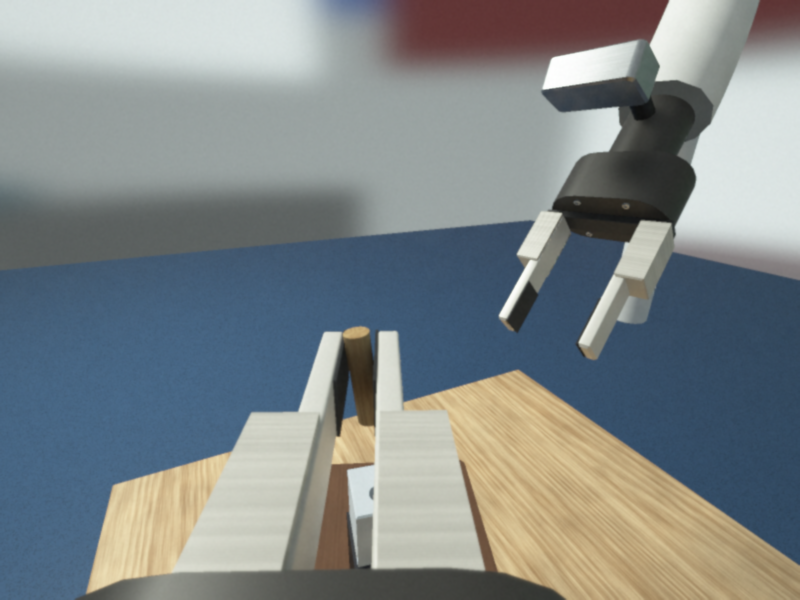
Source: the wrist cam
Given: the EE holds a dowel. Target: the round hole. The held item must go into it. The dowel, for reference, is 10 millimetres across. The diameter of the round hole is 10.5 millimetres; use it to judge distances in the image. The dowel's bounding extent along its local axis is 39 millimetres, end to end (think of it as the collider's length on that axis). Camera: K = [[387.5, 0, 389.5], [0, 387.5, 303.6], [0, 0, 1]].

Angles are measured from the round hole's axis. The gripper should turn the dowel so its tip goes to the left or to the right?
So the tip goes to the left.
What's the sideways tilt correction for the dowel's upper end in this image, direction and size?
Right, 7°
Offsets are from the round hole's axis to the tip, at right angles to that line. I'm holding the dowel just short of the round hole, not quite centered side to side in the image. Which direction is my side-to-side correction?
Rightward.
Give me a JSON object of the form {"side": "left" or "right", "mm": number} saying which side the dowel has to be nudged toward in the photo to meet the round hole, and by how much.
{"side": "right", "mm": 3}
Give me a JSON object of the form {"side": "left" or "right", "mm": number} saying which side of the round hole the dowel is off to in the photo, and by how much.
{"side": "left", "mm": 3}
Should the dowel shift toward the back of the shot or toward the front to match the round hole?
Toward the back
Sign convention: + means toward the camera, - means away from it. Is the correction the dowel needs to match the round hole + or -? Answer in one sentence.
The correction is -.
